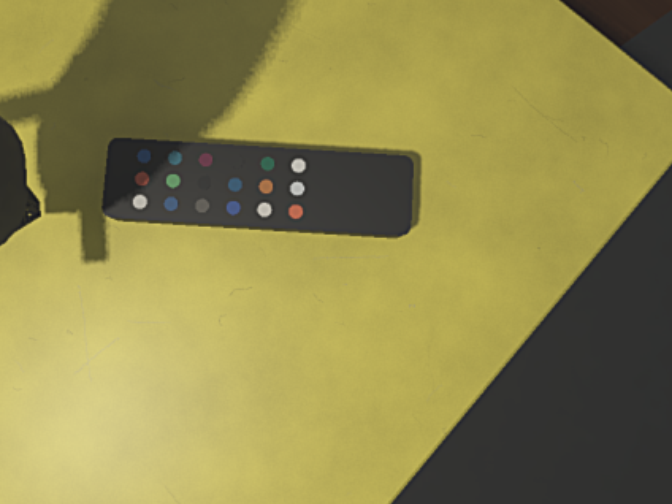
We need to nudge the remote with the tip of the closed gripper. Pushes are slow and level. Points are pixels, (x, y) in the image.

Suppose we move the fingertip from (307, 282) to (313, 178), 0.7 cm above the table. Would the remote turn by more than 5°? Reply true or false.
true
